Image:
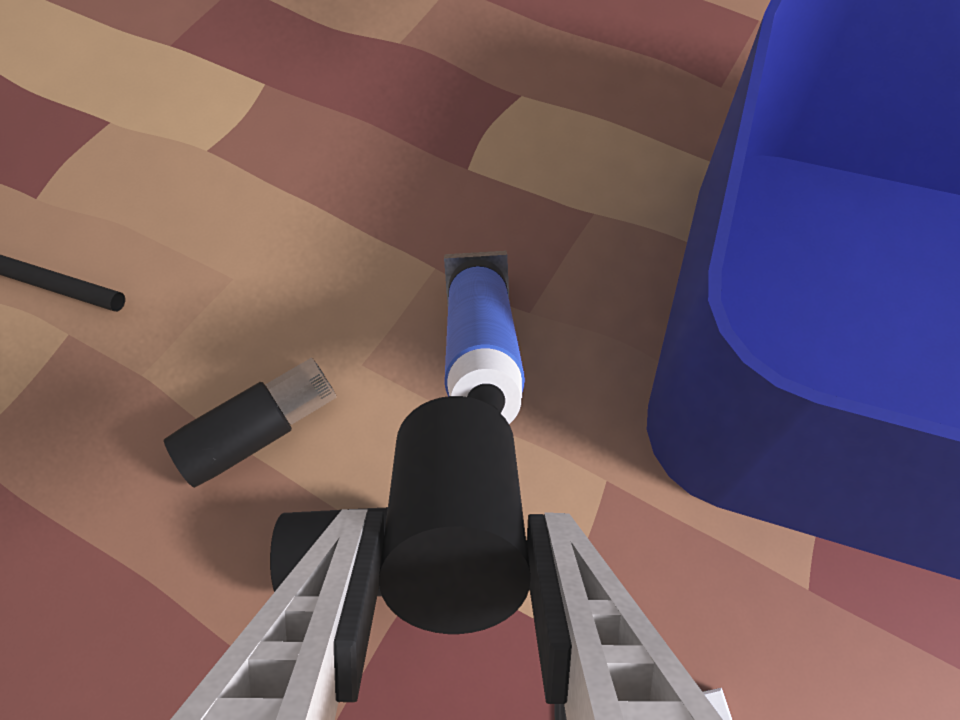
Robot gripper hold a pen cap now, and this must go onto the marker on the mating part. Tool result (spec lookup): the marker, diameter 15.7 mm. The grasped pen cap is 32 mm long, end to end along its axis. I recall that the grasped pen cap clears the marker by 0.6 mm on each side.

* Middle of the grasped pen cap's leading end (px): (455, 444)
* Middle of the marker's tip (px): (486, 414)
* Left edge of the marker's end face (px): (474, 414)
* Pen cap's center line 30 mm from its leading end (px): (455, 573)
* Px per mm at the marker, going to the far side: 4.6
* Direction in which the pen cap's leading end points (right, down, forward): [-0.03, -0.50, 0.87]
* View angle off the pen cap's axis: 37°
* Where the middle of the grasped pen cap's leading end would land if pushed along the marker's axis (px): (455, 414)
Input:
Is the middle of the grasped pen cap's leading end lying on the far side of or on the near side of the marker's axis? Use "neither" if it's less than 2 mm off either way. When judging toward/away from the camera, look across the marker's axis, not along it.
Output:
neither
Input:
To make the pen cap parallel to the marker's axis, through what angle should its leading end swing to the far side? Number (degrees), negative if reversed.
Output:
7
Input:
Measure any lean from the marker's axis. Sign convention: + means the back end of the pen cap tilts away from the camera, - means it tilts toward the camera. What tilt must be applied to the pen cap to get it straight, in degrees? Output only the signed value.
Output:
-7
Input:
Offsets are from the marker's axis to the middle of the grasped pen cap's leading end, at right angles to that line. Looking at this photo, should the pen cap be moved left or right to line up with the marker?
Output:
It should be moved right.
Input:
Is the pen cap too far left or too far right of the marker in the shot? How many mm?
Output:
Left, 6.0 mm
